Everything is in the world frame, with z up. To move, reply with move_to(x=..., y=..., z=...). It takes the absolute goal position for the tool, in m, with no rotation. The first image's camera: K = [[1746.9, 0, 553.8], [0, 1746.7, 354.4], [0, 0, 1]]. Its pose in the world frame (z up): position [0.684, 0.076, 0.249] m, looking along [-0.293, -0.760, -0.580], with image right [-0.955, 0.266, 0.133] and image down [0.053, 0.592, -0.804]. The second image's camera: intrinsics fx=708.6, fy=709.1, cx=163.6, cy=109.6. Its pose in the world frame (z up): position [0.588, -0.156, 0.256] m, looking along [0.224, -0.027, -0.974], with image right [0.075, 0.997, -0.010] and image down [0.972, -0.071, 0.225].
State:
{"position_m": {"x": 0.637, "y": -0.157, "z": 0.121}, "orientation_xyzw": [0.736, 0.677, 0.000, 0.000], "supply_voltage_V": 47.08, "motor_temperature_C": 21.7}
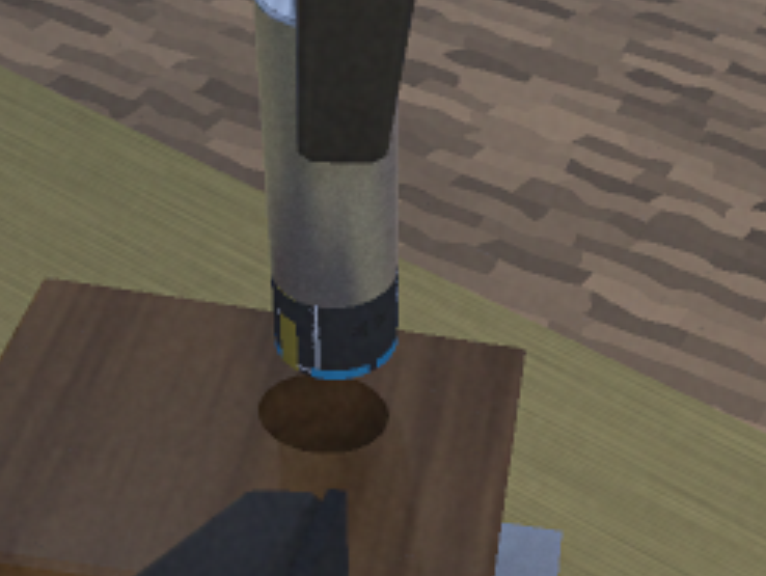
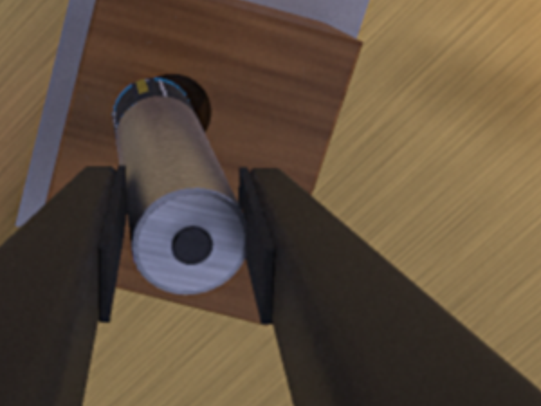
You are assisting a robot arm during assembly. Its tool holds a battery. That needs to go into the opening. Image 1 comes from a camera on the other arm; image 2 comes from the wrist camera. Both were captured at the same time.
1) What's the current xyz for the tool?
{"x": 0.637, "y": -0.157, "z": 0.121}
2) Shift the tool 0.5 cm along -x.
move_to(x=0.632, y=-0.157, z=0.121)
